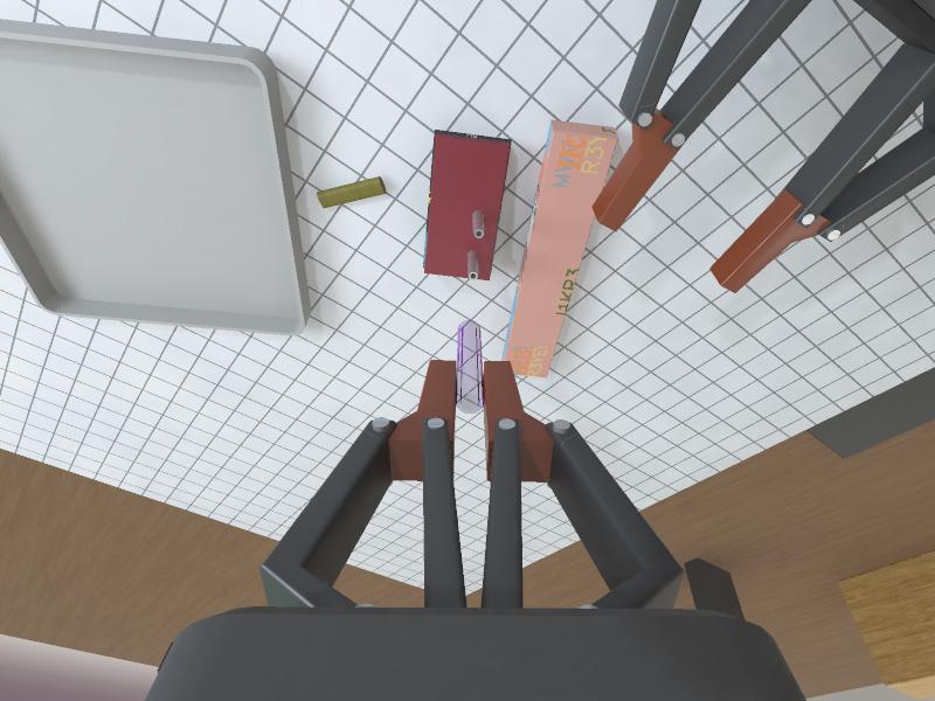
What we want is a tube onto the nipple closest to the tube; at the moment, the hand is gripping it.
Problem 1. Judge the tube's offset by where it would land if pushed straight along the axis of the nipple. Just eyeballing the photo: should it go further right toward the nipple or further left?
It should go further right.
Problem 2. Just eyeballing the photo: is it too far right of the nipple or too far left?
It's too far left.
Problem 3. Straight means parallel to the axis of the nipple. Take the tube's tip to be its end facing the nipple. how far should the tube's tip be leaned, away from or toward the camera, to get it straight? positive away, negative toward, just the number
-2°
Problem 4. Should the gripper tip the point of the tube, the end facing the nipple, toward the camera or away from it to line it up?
Toward the camera
